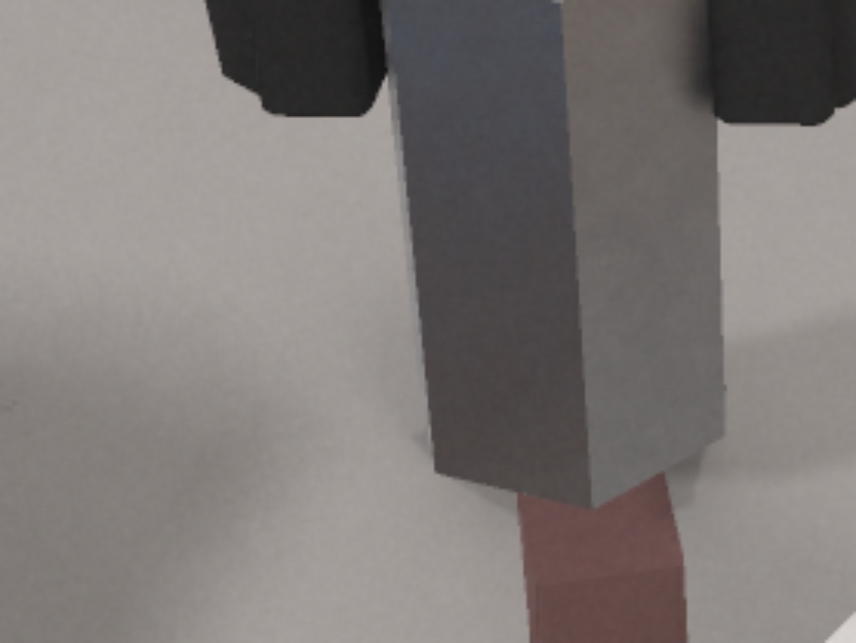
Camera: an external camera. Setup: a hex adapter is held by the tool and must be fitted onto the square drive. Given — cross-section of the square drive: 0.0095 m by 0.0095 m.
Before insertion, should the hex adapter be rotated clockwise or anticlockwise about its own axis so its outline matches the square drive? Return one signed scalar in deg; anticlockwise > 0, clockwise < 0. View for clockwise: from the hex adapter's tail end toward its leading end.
0
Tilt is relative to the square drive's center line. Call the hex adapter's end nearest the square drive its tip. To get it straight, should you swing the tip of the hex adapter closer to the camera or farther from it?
farther
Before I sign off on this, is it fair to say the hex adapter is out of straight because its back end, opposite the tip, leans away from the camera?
Yes
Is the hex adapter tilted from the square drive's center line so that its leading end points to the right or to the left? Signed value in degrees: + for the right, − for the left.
0
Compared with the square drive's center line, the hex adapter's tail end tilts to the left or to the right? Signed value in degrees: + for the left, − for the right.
0
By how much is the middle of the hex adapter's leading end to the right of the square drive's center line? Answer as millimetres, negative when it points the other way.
-1
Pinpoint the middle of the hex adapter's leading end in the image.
(568, 405)
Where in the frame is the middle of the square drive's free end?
(598, 522)
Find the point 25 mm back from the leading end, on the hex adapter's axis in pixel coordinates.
(546, 70)
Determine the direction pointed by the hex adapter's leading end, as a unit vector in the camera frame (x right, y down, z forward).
[0.13, 0.76, 0.63]
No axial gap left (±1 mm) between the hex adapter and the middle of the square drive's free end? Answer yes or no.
no
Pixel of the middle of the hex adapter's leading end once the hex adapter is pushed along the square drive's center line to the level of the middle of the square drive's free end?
(577, 526)
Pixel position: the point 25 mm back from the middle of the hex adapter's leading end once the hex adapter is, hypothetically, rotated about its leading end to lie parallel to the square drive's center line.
(544, 83)
